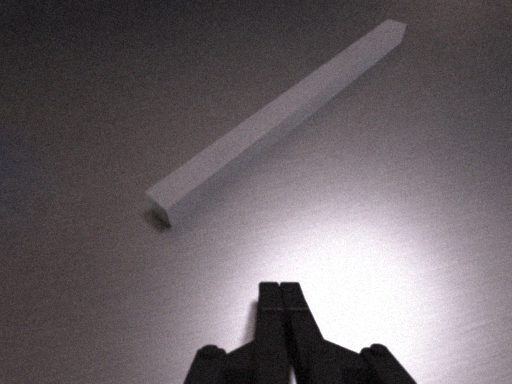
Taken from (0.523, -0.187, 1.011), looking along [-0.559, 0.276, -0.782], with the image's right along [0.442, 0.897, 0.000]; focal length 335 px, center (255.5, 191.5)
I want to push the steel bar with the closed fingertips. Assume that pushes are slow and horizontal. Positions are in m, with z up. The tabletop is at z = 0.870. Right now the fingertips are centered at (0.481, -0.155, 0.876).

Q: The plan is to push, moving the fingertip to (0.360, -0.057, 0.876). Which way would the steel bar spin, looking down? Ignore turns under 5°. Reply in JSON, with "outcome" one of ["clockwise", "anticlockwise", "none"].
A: {"outcome": "none"}

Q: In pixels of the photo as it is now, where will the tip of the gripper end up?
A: (318, 84)

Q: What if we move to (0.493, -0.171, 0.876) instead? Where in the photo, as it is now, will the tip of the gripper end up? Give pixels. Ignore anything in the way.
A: (259, 345)
